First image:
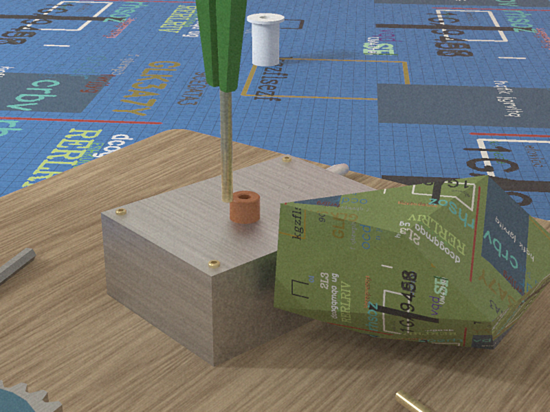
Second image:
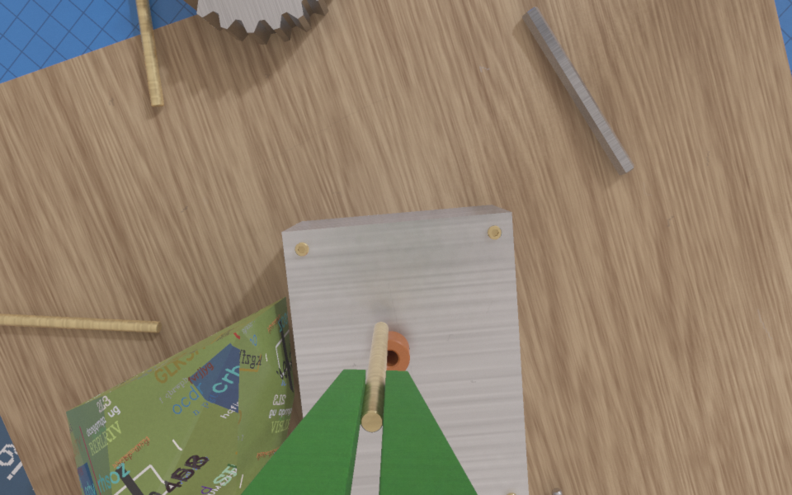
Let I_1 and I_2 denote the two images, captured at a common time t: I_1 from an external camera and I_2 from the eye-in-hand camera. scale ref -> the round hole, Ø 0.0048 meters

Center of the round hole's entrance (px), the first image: (244, 196)
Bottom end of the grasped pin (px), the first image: (227, 200)
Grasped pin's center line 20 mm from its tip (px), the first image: (226, 149)
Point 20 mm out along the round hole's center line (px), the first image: (244, 145)
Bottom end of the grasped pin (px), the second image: (381, 328)
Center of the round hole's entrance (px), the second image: (390, 358)
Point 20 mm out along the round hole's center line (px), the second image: (389, 385)
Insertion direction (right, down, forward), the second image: [0.00, -0.14, 0.99]
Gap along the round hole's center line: 1.4 mm
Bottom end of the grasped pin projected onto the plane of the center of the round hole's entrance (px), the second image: (381, 327)
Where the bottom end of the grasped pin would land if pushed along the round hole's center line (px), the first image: (227, 204)
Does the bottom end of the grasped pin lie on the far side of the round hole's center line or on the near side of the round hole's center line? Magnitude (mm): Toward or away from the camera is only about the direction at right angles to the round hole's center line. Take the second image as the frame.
9.1 mm to the near side
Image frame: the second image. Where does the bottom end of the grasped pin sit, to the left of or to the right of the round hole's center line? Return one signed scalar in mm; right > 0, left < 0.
-3.1
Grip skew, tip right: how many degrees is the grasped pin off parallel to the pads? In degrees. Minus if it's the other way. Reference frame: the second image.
0
